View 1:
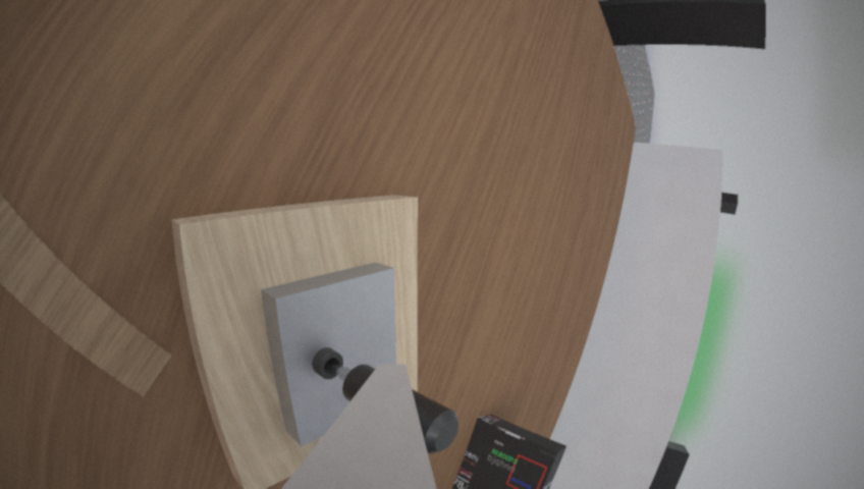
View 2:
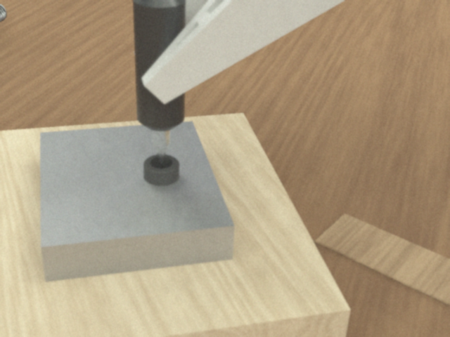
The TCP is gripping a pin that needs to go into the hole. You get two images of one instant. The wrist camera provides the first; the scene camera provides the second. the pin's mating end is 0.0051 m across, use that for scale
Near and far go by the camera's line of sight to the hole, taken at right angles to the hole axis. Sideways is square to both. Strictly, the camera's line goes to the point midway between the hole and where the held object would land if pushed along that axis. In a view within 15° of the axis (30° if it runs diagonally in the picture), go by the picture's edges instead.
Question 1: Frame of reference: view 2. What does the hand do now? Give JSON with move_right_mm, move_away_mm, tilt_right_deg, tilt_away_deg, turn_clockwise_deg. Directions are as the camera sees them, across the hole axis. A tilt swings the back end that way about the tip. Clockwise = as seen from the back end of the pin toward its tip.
{"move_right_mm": 0.0, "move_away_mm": 0.5, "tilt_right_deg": 0, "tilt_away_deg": 0, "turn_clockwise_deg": 0}
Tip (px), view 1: (332, 365)
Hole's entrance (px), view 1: (332, 366)
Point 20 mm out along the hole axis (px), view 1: (368, 390)
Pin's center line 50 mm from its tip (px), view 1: (442, 432)
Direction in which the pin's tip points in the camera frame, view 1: [-0.75, -0.15, 0.64]
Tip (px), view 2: (161, 163)
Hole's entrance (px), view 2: (161, 162)
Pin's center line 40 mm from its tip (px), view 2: (159, 34)
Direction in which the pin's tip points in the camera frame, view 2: [-0.04, 0.85, 0.53]
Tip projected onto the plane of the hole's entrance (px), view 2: (161, 163)
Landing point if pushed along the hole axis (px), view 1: (332, 365)
